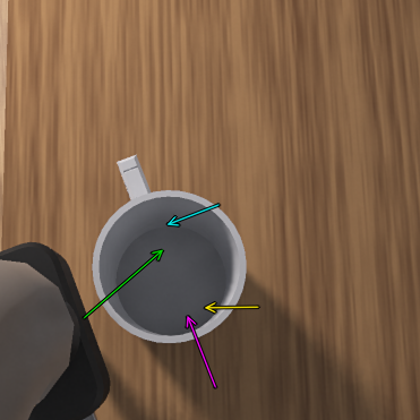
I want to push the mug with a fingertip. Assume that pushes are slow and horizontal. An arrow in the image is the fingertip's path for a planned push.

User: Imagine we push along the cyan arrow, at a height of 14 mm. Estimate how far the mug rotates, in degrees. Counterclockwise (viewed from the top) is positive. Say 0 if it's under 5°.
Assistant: 20
